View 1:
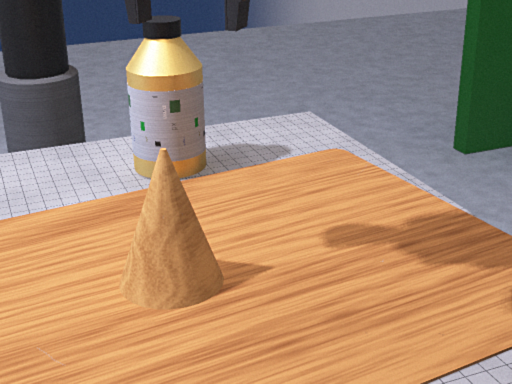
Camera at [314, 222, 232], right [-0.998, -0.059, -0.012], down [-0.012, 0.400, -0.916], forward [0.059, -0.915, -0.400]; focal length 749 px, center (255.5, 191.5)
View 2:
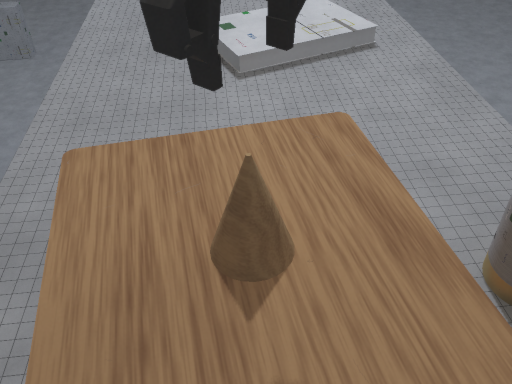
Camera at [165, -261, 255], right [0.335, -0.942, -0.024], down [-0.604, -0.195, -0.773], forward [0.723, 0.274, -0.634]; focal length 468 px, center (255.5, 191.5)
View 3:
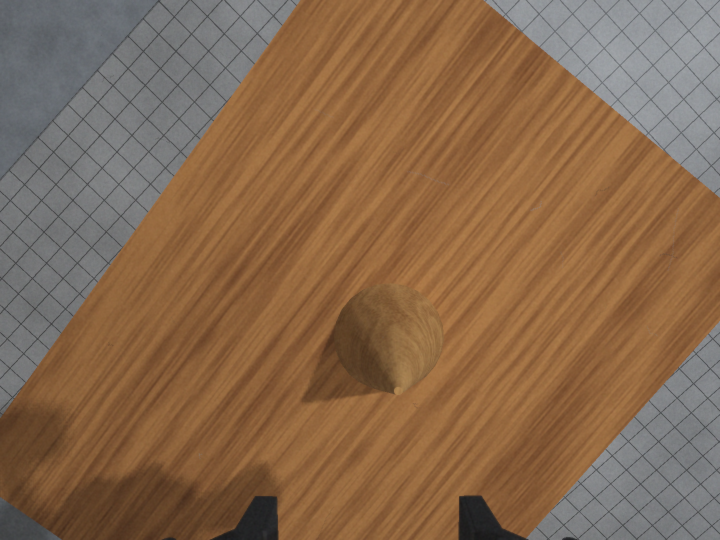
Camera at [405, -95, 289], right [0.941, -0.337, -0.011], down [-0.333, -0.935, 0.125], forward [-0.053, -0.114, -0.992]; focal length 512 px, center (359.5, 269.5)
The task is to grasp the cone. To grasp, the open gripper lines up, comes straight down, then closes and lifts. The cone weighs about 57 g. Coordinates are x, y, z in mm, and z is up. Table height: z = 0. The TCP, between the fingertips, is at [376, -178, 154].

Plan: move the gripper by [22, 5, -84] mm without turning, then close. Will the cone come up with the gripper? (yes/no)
yes

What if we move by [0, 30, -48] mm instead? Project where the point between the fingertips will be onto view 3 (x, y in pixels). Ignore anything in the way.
[339, 367]

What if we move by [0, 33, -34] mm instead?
[335, 374]
